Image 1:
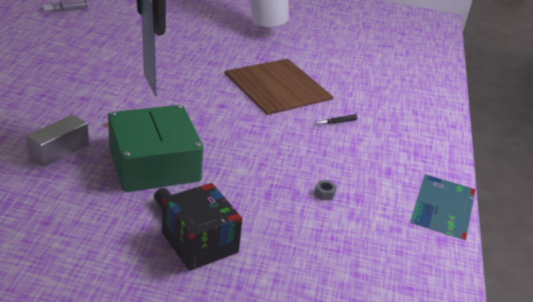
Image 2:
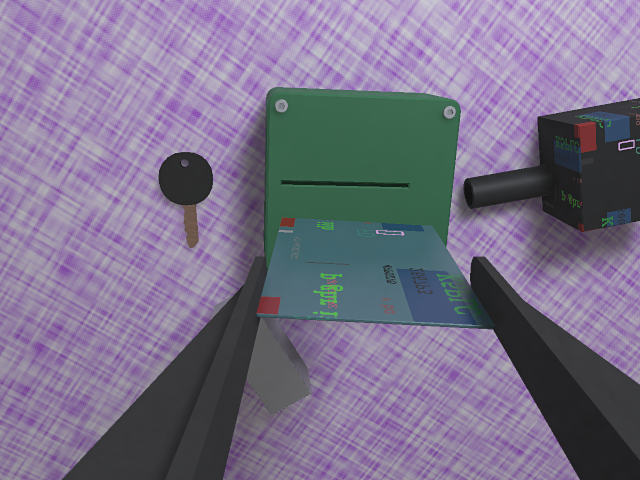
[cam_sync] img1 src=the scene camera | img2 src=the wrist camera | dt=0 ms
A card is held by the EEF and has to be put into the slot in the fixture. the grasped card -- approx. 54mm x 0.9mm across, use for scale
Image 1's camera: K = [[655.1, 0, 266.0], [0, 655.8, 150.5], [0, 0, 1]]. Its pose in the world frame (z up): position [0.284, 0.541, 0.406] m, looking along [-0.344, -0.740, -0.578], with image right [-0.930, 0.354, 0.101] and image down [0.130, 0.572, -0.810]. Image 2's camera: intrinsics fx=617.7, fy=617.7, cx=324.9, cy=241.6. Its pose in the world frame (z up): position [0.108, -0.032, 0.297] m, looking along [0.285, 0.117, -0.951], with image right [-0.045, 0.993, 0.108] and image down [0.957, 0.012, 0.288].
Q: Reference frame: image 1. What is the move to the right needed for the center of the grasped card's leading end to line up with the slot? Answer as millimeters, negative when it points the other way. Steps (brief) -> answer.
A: Tip at (149, 85), slot at (155, 125)
Gap along the axis ≈ 44.9 mm
Pushed straight in, it lands at (149, 124)
Its miss has a component of 5.2 px to the left
Scale that way ≈ 1.03 px/mm
Offset = 5.2 / 1.03 = 5.0 mm
Final answer: 5.0
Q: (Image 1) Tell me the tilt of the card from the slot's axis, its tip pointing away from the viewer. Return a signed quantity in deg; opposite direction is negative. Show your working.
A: If it were straight, the card would be seen about 60° from end-on
It's seen about 66° from end-on
Its tail end leans 66 - 60 = 6° away from the viewer, so its tip points toward the viewer
Final answer: -6
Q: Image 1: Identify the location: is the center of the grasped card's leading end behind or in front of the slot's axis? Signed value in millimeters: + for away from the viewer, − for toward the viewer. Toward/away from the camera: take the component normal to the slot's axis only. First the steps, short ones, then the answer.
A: Image 1: tip at (149, 85), slot at (155, 125)
Image 2: tip at (357, 222), slot at (345, 184)
Let g be the gap along the axis, d the offset away from image 1's camera, and s the offset to the right in image 1
s ≈ -5.0 mm
In image 1 it looks 37.8 mm out along the axis: 0.83 g + 0.55 d = 37.8
In image 2 it looks 13.5 mm out along the axis: 0.24 g - 0.74 d - 0.62 s = 13.5
Solving: g = 45.2 mm, d = 0.6 mm
Final answer: 0.6
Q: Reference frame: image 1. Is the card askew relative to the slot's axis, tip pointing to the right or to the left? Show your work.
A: Tip at (149, 85)
50 mm back along its center line: (148, 35)
If it were straight, that would be at (149, 37)
The difference has a component of 1.6 px to the left
At about 1.12 px/mm, that's 1.6 / 1.12 = 1.4 mm
Its tail end leans asin(1.4 / 50) = 2° that way, so its tip points to the right
Final answer: right
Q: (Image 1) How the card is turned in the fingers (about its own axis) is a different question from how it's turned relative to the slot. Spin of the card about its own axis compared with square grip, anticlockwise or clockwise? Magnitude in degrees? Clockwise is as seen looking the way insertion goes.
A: clockwise, 3°
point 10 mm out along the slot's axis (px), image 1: (155, 116)
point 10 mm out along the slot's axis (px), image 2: (349, 189)
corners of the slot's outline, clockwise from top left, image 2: (284, 181), (406, 184), (405, 187), (283, 184)
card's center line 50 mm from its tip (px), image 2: (366, 268)
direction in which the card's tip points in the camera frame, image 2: [0.00, -0.29, 0.96]
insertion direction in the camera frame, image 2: [-0.11, -0.29, 0.95]
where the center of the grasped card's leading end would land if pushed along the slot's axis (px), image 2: (340, 195)
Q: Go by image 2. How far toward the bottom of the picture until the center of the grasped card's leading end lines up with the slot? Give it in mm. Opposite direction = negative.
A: -4.7
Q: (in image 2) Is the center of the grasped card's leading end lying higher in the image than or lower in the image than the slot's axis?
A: lower
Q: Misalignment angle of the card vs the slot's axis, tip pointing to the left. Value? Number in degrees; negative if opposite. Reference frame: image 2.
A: -6
